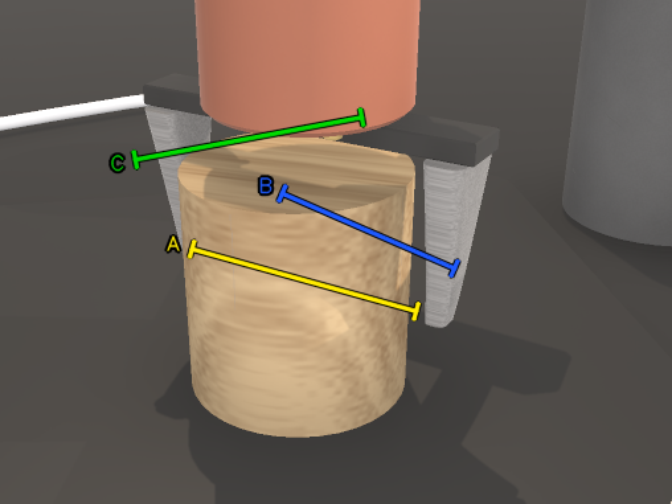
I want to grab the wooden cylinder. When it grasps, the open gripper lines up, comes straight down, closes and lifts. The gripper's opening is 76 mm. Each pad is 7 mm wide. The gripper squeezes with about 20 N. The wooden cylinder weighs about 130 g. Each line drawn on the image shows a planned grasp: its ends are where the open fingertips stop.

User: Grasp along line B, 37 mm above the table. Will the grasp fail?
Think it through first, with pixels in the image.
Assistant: Open fingertips: [282, 193] and [454, 268]
Way in: clear.
The fingers overlap it by 30 mm from their tips.
They meet a corner or a slope.
That's too steep for friction to hold.
Answer: Yes.
